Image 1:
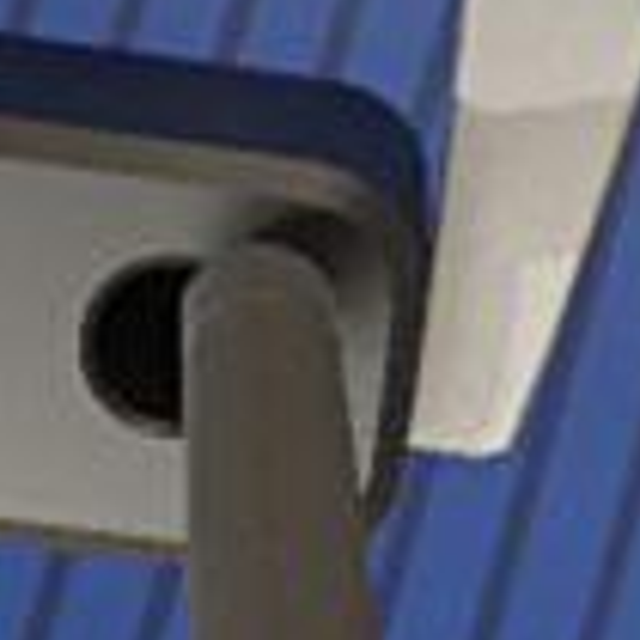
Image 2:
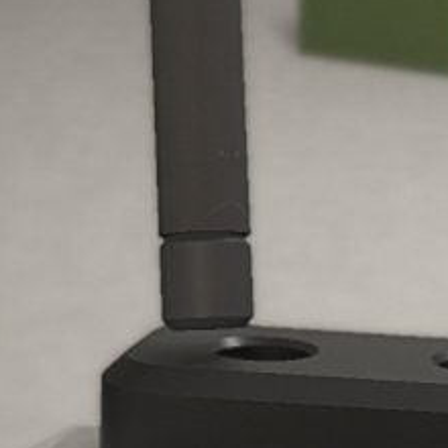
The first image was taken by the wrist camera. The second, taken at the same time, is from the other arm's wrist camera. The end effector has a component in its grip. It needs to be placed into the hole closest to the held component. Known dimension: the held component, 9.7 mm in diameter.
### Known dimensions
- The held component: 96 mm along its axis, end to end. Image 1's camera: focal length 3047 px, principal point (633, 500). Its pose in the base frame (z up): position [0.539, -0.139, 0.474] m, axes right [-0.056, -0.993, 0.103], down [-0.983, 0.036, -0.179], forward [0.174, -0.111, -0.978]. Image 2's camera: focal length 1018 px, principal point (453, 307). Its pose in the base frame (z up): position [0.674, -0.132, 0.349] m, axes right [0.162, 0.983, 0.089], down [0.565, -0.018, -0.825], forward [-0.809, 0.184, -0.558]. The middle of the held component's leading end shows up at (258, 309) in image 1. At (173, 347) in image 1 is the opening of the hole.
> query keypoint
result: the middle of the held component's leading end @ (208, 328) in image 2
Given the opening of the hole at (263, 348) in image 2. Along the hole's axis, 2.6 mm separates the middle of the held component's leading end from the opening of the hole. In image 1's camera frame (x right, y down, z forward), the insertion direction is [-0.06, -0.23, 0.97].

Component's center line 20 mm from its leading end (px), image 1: (269, 446)
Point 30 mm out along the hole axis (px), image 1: (126, 448)
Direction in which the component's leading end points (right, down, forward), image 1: [-0.14, -0.45, 0.88]
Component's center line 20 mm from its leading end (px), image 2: (201, 137)
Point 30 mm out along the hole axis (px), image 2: (274, 64)
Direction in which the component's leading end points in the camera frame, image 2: [0.05, 1.00, -0.04]
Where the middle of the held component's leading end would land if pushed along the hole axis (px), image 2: (208, 352)
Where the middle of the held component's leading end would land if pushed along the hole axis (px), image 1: (261, 302)
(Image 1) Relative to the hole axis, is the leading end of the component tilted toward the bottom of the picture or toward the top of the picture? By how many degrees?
13° up
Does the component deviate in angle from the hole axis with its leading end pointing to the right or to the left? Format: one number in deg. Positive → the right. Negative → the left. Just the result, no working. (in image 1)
-5
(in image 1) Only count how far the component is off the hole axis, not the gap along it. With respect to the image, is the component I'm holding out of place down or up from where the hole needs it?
up
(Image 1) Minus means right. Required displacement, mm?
6 mm
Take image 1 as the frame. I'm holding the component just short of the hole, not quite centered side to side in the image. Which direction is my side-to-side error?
Rightward.
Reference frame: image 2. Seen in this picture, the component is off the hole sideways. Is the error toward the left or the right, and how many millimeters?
Toward the left, 6 mm
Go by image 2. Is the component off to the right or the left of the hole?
It's off to the left.
